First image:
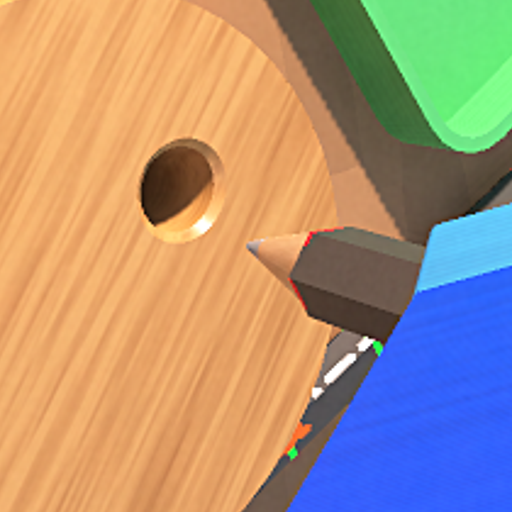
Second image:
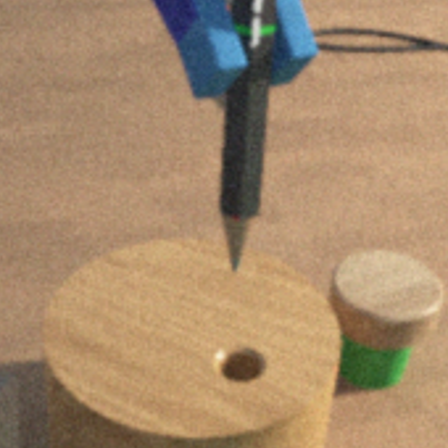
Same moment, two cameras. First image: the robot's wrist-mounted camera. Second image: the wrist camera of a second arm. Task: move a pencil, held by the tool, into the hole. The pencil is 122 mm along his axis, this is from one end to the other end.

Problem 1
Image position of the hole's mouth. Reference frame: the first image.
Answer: (182, 190)
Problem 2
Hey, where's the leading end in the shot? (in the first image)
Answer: (250, 245)
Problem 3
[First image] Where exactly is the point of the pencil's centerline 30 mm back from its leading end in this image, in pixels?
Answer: (399, 293)
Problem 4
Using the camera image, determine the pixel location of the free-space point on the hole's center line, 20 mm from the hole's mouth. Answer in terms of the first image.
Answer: (274, 210)
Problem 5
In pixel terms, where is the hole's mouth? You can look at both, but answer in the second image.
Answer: (240, 363)
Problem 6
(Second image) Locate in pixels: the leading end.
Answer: (234, 271)
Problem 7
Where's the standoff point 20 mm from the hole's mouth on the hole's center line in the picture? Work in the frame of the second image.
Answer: (246, 301)
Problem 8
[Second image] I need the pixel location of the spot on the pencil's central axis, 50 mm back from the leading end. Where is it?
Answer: (248, 70)
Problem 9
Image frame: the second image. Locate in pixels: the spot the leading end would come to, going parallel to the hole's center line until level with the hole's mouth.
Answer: (228, 346)
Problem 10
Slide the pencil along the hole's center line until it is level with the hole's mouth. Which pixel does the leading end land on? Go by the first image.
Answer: (139, 218)
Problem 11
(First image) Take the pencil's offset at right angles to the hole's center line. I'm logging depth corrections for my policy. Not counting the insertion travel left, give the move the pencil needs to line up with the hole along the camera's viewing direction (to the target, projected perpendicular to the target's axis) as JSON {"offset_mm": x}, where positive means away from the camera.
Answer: {"offset_mm": 5}
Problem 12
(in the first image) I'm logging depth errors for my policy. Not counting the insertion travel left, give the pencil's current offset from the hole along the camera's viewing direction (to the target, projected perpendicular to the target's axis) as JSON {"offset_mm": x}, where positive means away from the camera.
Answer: {"offset_mm": -5}
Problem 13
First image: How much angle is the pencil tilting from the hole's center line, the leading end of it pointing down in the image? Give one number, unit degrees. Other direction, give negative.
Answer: -2
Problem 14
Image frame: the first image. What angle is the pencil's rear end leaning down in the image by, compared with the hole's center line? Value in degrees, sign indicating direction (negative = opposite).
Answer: 2
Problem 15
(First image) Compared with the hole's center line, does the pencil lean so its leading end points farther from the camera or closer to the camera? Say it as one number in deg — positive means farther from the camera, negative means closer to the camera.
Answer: 4
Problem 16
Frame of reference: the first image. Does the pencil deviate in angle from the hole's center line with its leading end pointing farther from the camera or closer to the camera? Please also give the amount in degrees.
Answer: Farther, 4 degrees
